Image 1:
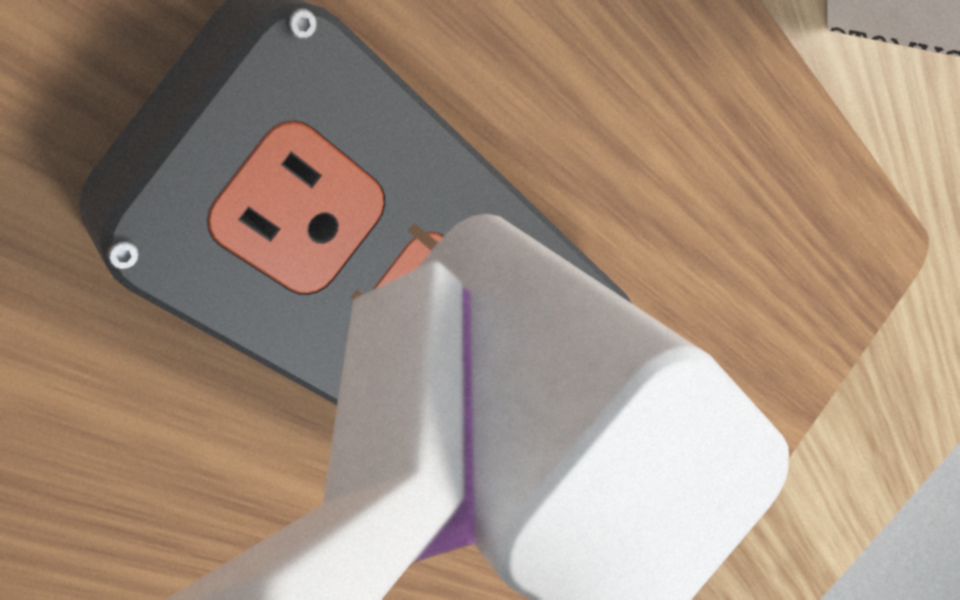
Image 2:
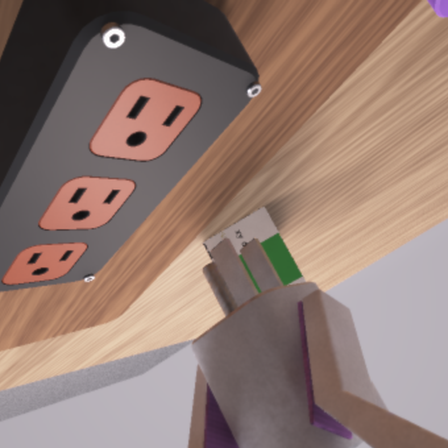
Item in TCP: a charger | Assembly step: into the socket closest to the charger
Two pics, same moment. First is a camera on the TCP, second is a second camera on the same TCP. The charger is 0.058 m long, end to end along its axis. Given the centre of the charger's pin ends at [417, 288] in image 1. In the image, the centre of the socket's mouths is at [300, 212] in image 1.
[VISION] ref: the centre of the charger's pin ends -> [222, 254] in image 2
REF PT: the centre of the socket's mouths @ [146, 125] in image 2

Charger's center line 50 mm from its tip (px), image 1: [616, 471]
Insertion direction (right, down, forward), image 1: [-0.52, -0.39, 0.76]
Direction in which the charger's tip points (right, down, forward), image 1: [-0.48, -0.40, 0.78]
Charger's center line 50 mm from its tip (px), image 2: [310, 421]
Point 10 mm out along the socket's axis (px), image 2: [161, 153]
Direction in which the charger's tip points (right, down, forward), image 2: [-0.46, -0.87, 0.20]
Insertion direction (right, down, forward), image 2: [-0.46, -0.87, 0.16]
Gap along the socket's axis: 43.6 mm
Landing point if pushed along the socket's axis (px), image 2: [154, 126]
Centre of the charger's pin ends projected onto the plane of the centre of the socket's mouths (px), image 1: [310, 199]
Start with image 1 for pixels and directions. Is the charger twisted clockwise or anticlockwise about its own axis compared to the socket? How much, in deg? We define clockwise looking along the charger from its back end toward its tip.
Clockwise, 2 degrees
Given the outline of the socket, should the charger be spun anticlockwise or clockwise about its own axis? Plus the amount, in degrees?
Anticlockwise, 2 degrees
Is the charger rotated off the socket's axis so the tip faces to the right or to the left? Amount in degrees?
Right, 2 degrees
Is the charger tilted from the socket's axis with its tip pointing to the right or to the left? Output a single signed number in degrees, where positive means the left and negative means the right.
-2
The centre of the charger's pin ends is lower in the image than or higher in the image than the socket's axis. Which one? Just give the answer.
Higher
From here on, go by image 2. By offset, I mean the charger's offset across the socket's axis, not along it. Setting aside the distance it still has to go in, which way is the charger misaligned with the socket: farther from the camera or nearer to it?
Farther
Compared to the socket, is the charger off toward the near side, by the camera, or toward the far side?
Toward the far side, 2.3 mm.
